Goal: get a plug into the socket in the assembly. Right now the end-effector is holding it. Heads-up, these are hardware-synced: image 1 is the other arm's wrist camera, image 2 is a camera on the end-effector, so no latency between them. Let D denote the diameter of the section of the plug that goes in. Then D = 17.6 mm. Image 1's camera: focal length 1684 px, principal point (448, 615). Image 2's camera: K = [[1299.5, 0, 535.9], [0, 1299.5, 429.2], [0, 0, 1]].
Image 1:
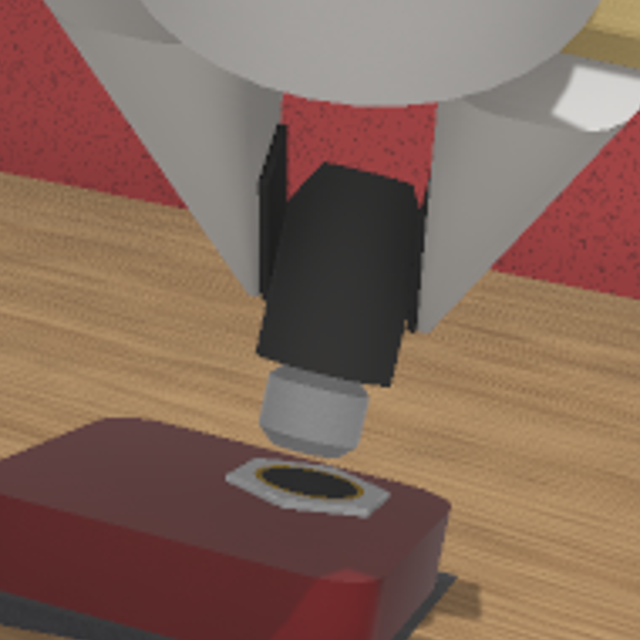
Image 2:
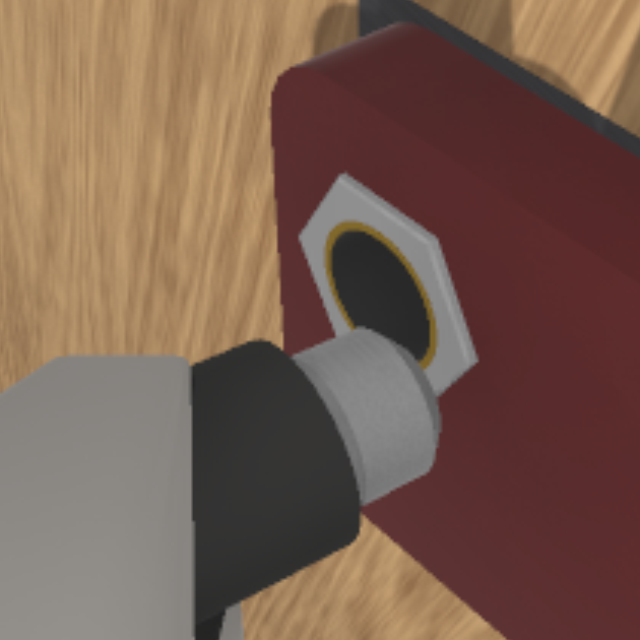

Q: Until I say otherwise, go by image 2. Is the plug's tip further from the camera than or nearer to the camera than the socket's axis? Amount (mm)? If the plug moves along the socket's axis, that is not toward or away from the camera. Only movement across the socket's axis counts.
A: Nearer, 11.2 mm
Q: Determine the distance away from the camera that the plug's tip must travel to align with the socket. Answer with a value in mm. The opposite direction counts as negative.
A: 11.2
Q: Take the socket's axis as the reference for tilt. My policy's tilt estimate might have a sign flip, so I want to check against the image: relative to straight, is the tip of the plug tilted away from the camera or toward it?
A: The tip is tilted toward the camera.
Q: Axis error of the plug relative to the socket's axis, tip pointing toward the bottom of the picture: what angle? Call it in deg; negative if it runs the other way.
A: 7
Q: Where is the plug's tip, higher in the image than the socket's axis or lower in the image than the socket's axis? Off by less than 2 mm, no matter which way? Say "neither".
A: Lower
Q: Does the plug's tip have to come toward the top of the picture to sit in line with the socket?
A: Yes
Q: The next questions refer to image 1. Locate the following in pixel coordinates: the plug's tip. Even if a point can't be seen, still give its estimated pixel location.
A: (305, 449)
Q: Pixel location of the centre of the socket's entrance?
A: (309, 482)
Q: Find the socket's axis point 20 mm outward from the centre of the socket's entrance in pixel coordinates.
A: (329, 376)
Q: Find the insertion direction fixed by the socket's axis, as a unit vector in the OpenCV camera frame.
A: [-0.20, 0.93, 0.32]
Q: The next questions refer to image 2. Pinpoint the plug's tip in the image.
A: (407, 393)
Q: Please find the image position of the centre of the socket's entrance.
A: (379, 298)
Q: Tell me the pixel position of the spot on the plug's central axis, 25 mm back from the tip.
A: (204, 488)
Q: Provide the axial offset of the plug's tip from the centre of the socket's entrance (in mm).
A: 9.8 mm
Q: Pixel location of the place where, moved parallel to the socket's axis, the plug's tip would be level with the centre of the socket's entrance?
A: (470, 353)
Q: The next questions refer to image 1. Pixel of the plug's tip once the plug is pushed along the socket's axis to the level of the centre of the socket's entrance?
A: (295, 503)
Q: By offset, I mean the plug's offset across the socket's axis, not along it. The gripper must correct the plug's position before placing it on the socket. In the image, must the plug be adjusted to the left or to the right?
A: To the right
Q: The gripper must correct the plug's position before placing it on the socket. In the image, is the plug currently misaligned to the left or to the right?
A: To the left
